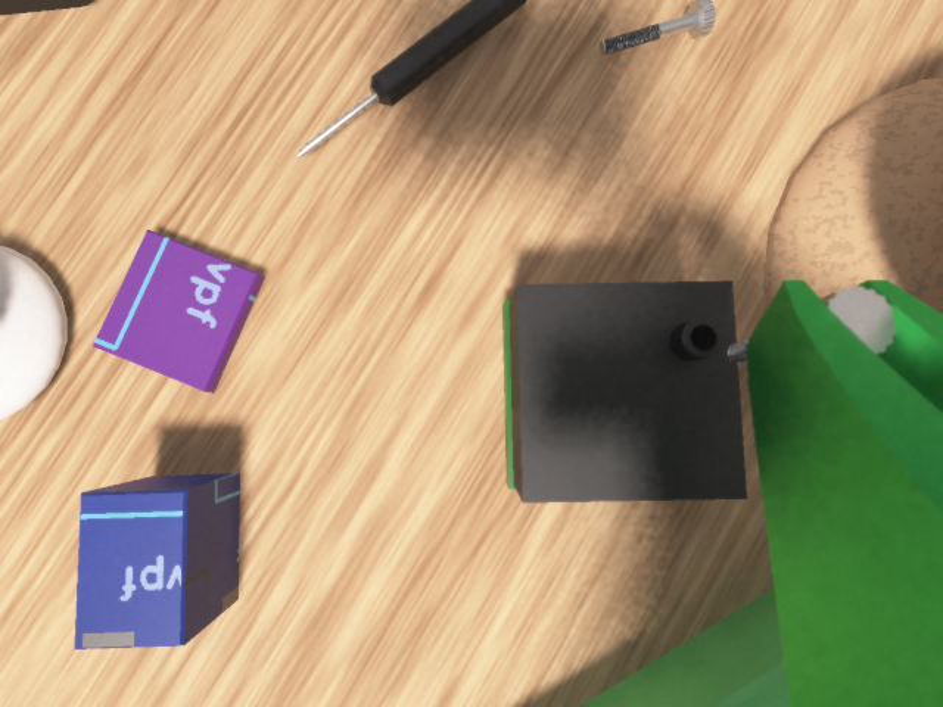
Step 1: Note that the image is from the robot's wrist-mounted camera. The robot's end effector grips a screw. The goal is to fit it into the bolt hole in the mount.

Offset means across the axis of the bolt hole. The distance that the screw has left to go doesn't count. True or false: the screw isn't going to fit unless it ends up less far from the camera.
True

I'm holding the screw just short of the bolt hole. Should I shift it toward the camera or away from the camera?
I should shift it toward the camera.

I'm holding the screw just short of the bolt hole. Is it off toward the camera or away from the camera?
It's off away from the camera.

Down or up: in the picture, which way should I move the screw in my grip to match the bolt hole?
up

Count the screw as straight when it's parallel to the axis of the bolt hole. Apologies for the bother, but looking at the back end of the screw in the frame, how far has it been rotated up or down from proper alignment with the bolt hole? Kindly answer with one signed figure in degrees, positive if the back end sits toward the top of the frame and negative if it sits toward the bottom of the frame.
+2.5°

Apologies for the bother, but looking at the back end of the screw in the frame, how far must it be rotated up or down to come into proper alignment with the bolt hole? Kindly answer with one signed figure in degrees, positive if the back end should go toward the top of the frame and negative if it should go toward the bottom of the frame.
-2.5°
